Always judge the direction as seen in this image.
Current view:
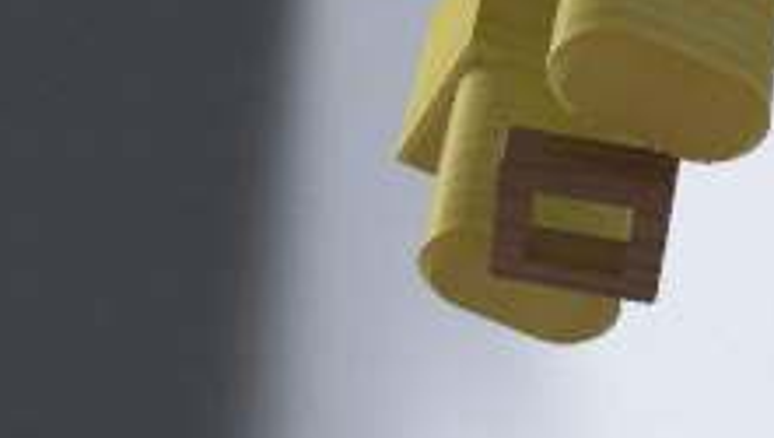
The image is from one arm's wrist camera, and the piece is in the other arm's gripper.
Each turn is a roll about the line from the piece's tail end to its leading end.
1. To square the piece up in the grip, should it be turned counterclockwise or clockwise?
clockwise
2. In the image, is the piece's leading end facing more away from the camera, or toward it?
toward
